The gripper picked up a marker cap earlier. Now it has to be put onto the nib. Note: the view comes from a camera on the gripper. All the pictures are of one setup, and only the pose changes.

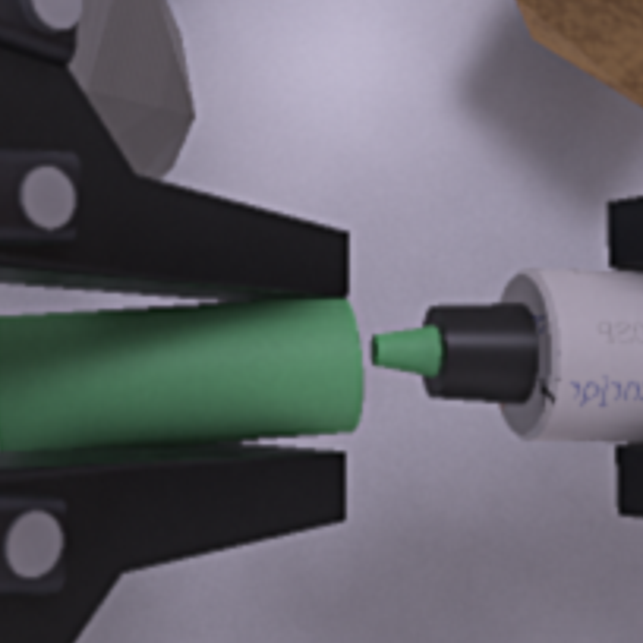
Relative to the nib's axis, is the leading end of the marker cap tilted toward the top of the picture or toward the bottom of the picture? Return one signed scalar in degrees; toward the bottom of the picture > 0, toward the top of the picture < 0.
-5.2
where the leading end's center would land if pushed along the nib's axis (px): [372, 363]

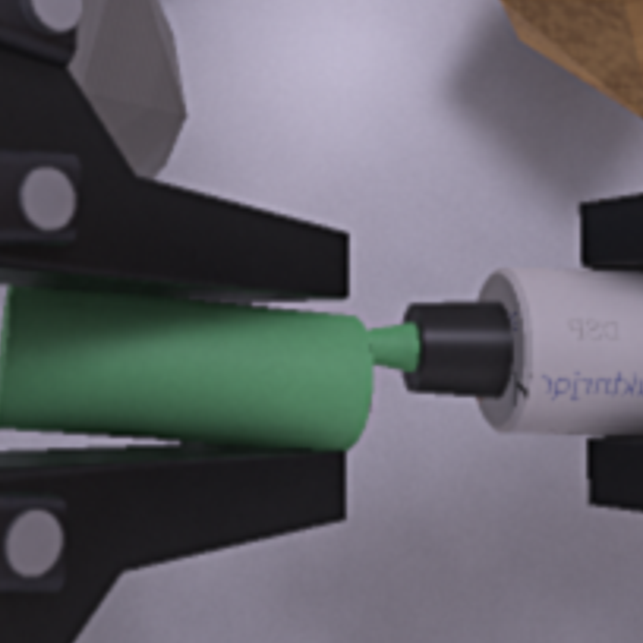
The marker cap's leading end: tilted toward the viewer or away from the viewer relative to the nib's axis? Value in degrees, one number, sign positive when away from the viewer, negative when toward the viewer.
+8.1
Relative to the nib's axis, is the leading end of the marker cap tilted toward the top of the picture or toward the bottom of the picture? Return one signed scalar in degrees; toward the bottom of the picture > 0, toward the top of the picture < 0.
+3.6
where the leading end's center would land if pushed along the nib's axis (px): [360, 383]

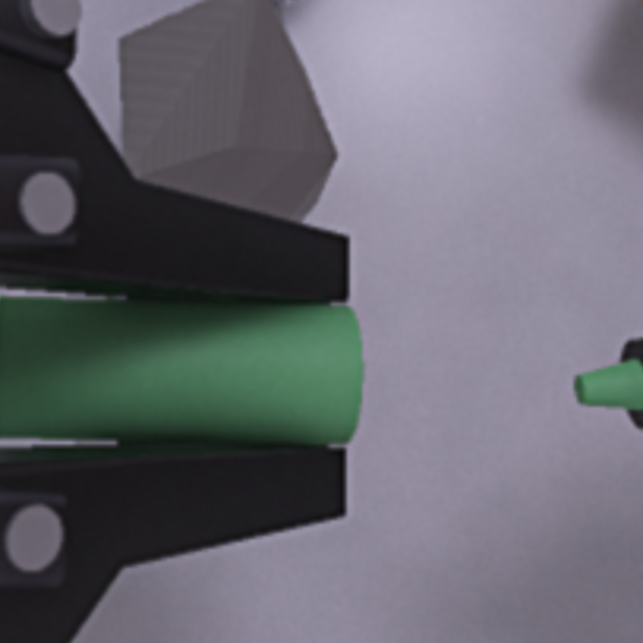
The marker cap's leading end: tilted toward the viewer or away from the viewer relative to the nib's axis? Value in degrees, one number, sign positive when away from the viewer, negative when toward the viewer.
+4.7
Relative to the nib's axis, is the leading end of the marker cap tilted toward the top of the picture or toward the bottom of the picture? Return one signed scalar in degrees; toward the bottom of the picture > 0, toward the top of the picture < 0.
+6.0
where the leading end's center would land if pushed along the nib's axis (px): [578, 354]

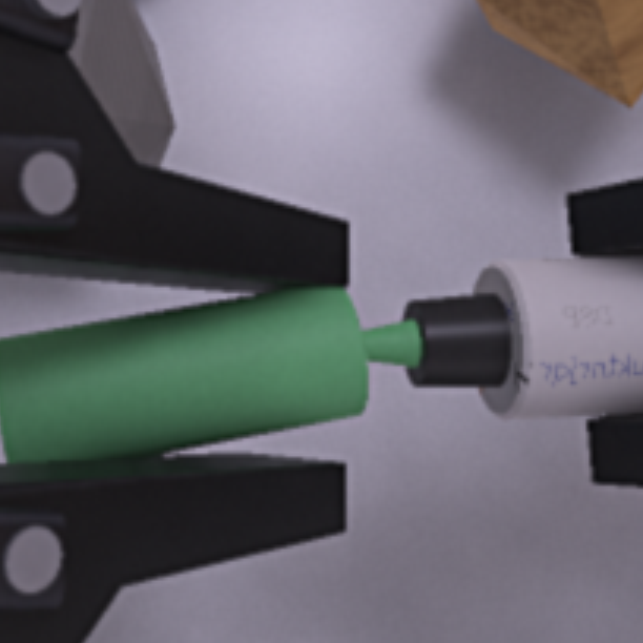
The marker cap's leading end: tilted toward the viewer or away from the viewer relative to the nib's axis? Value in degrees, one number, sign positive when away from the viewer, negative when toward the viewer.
+1.4
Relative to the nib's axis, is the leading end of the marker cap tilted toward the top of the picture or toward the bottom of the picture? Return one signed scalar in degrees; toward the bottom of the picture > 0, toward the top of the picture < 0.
-7.8
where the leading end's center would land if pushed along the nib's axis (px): [375, 346]

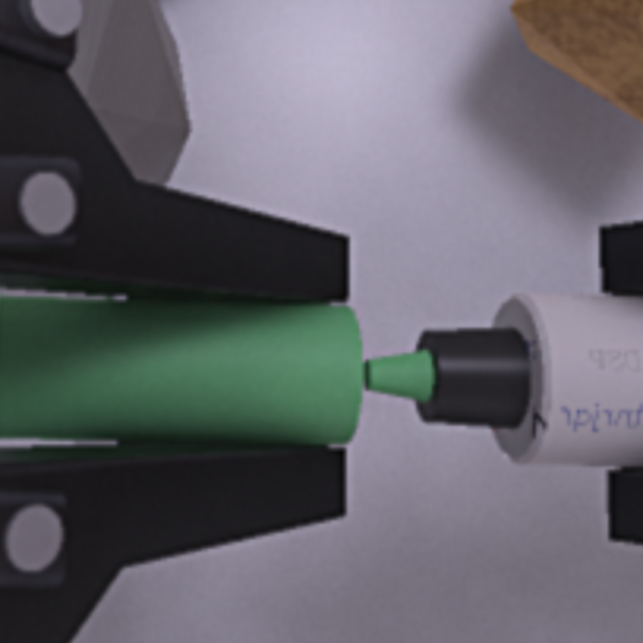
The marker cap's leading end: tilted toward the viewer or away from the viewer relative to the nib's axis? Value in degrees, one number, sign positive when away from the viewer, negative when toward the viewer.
0.0
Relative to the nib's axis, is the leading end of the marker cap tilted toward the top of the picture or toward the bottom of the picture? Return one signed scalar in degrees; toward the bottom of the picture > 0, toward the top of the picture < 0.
0.0
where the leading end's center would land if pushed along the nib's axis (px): [366, 374]

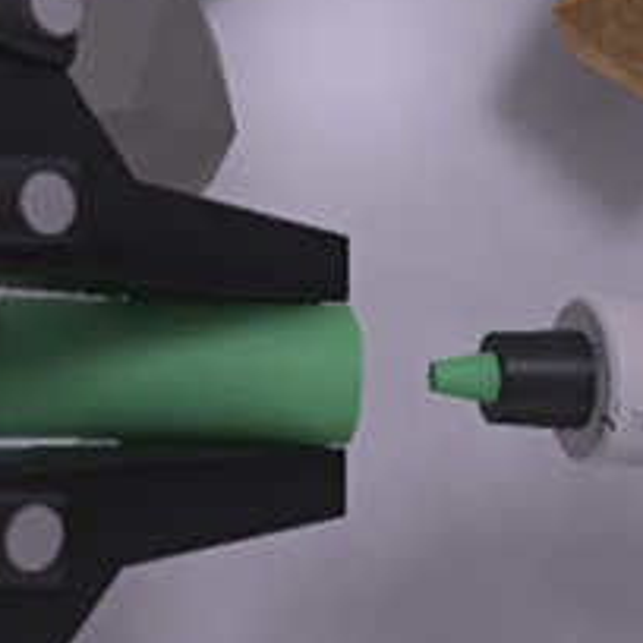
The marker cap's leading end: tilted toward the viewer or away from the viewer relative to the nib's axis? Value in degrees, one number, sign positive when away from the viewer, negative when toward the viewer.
-0.2
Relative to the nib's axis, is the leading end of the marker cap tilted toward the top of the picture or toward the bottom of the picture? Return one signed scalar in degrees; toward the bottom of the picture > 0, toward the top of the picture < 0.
+0.2
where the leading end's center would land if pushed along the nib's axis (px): [432, 376]

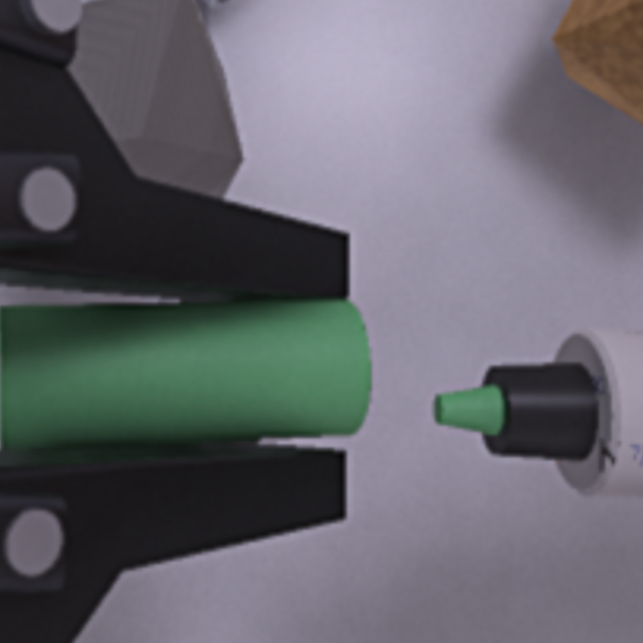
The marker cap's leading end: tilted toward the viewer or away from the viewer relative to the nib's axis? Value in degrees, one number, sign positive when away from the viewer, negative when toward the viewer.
+6.1
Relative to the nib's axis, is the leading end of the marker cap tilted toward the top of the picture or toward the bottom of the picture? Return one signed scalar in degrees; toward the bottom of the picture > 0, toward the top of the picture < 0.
-3.3
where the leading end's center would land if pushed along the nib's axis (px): [445, 368]

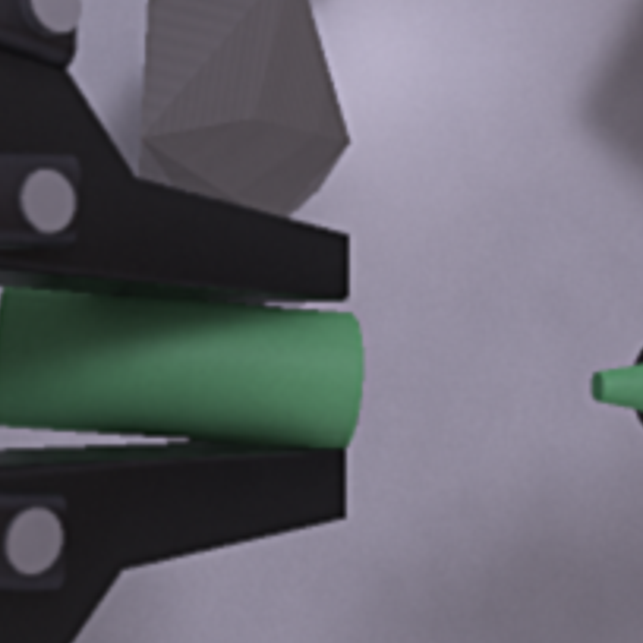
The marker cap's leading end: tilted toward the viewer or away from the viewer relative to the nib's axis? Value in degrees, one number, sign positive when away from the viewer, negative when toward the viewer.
-0.1
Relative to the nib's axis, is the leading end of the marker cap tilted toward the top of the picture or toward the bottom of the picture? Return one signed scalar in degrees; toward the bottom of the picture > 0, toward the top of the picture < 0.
+3.2
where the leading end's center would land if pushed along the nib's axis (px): [595, 386]
